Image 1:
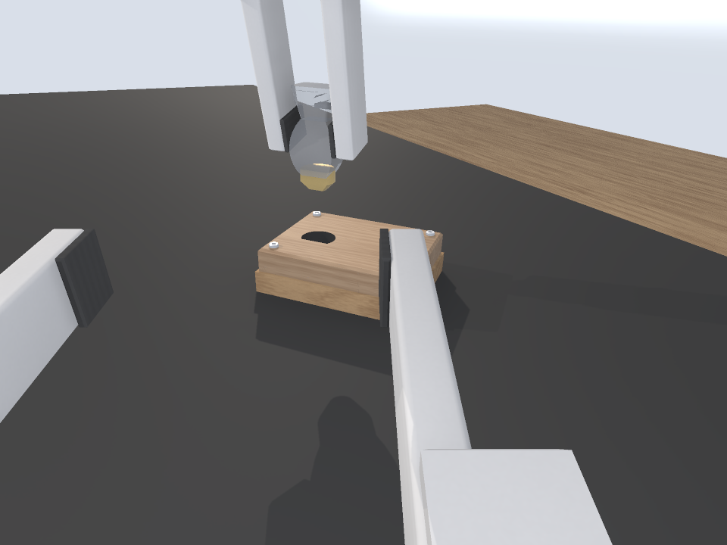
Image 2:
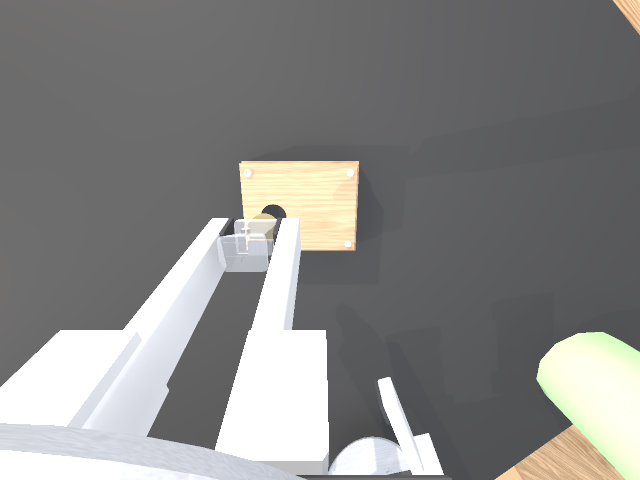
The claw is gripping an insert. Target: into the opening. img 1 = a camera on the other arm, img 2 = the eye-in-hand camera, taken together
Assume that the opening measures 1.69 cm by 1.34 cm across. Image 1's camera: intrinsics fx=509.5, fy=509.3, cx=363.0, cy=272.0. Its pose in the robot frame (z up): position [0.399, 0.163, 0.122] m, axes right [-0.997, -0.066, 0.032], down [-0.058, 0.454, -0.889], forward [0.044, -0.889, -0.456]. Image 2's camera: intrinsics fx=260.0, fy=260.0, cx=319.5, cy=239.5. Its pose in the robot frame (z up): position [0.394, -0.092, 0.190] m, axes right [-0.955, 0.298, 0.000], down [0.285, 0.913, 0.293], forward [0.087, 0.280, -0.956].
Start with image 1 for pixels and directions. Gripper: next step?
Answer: It's lined up and straight, so guide it straight in.
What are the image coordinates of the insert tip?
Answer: (318, 188)
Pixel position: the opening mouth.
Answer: (318, 237)
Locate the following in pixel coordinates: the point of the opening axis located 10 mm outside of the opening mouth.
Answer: (318, 218)
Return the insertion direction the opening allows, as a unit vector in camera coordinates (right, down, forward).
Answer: [-0.03, 0.89, 0.46]
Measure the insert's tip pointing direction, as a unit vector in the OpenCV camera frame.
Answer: [-0.03, 0.89, 0.46]
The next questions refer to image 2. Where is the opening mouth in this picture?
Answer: (273, 217)
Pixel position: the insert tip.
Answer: (266, 226)
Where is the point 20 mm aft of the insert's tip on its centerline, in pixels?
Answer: (258, 236)
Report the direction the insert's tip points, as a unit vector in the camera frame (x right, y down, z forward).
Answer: [0.00, -0.29, 0.96]
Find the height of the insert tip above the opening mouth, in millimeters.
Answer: 25 mm
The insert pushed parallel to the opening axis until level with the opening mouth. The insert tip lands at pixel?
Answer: (273, 217)
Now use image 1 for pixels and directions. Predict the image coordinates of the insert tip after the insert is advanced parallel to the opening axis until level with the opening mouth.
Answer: (318, 237)
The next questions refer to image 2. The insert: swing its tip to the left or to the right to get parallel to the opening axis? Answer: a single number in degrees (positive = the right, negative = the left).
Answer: 0
